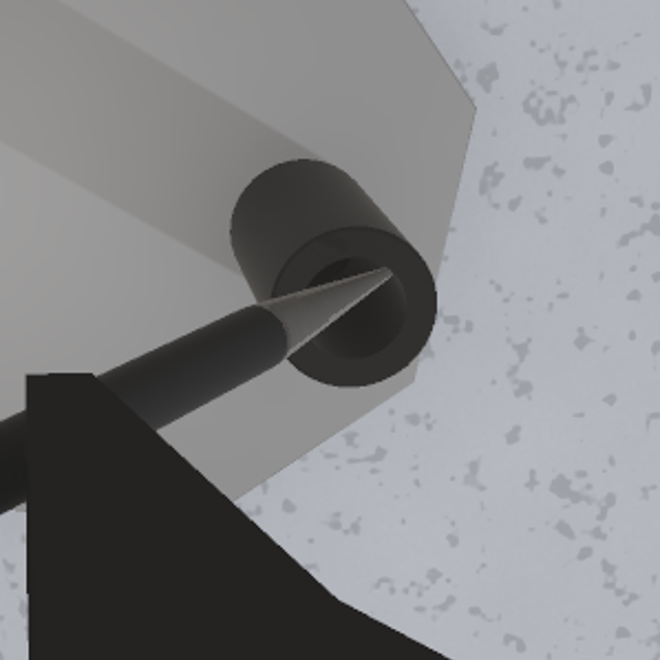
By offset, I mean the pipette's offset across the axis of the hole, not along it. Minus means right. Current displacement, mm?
-3 mm
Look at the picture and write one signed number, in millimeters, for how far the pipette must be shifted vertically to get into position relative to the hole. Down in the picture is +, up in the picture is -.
+5 mm
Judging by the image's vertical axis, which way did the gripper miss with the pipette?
Up
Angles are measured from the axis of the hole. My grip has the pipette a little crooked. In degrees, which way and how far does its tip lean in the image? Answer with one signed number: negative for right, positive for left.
-33.7°
